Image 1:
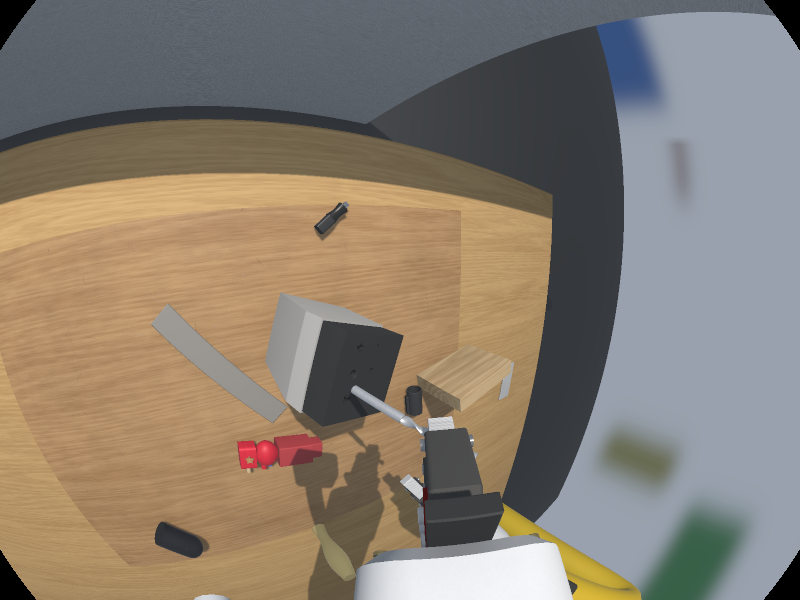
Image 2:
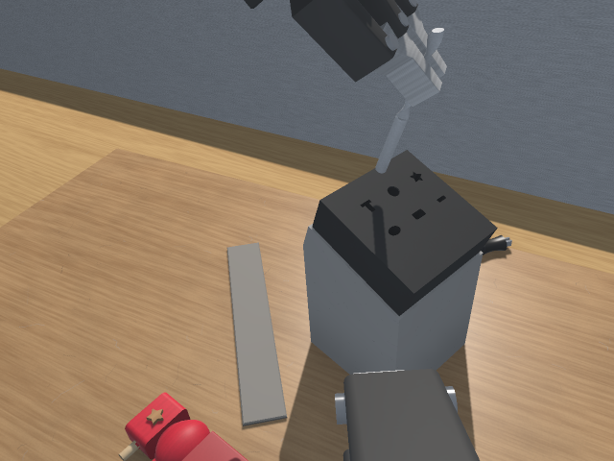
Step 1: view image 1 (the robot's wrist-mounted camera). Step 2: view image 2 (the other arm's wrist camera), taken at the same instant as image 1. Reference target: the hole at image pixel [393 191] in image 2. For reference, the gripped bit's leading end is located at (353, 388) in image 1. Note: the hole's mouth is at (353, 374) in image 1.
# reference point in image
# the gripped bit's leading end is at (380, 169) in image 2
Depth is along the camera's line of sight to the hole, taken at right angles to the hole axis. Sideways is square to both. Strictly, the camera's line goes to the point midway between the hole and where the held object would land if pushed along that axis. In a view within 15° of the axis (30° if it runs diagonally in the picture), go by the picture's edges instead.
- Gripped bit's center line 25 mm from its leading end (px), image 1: (392, 412)
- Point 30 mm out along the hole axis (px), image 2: (416, 141)
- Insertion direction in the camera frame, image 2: [-0.16, 0.59, 0.79]
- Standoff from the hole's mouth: 9 mm
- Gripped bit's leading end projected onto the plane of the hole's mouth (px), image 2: (374, 183)
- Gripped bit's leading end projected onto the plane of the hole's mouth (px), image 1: (341, 382)

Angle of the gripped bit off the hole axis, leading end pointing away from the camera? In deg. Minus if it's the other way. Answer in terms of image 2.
+5

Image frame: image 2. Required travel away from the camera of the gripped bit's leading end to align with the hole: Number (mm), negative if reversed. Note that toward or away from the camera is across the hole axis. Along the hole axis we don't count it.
0
